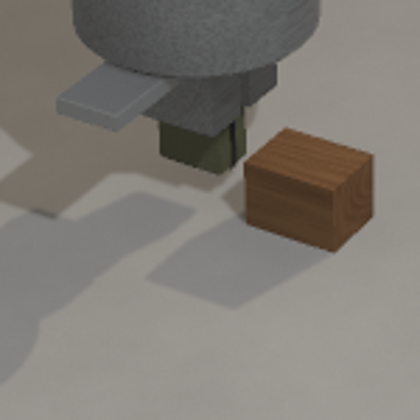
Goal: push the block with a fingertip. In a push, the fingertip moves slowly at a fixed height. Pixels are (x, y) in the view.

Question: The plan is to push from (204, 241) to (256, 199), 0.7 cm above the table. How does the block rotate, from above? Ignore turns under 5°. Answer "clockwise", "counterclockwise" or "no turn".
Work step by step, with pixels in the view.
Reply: In the view, it goes mostly right.
The center of mass is at (309, 189). Projected to the push's height, it's at (309, 202).
The push's line passes above the center of mass.
Pushing right, above the center of mass, turns it clockwise.
Answer: clockwise
